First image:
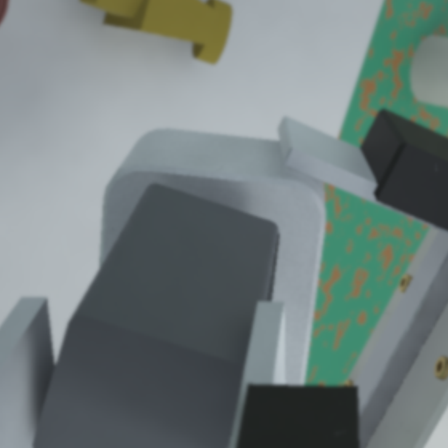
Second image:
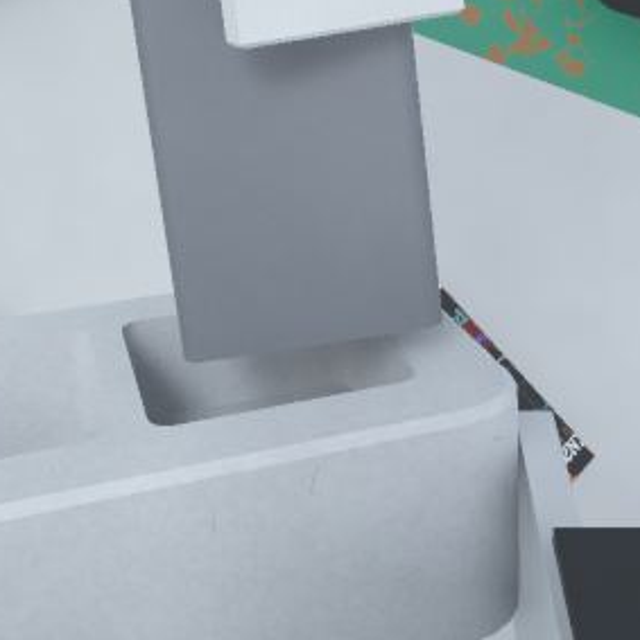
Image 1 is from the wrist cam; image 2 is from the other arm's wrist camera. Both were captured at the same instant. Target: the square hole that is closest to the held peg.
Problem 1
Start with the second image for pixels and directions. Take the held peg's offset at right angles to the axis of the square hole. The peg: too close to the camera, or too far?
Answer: Too far
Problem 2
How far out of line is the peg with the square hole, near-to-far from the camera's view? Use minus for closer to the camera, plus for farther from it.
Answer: +3.5 mm
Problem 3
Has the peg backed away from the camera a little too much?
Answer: Yes
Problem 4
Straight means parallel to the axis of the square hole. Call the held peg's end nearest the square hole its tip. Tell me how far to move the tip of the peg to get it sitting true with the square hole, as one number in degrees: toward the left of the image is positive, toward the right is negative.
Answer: 4°
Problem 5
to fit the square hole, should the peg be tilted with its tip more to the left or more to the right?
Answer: left
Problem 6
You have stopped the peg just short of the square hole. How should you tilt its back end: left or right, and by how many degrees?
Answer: Right, 4°
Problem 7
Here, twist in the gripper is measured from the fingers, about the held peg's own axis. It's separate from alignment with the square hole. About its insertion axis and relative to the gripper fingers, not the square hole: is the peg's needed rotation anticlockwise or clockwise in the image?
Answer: anticlockwise
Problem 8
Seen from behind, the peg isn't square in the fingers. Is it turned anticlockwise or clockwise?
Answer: clockwise
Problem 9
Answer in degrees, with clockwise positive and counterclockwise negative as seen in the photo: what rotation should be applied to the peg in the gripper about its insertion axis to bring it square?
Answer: -19°
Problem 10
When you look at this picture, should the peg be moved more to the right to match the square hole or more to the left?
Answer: left
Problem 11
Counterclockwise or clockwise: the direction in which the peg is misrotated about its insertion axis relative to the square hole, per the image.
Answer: clockwise
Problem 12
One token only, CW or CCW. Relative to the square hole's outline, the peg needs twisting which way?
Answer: CCW
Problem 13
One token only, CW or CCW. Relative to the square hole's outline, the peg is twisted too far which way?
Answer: CW
